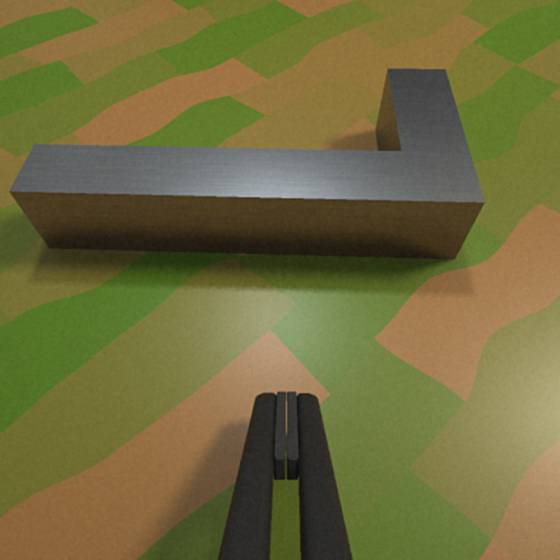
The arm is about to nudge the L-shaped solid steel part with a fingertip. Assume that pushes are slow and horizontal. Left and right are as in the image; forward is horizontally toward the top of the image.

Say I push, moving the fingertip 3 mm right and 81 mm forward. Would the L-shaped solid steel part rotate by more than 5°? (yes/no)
no

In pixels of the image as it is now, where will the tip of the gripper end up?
(293, 179)

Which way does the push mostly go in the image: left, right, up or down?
up

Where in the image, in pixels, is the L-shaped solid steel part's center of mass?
(294, 185)

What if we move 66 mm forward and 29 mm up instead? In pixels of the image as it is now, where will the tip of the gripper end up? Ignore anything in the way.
(285, 139)

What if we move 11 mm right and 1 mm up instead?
(329, 399)

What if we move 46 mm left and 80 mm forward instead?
(155, 181)
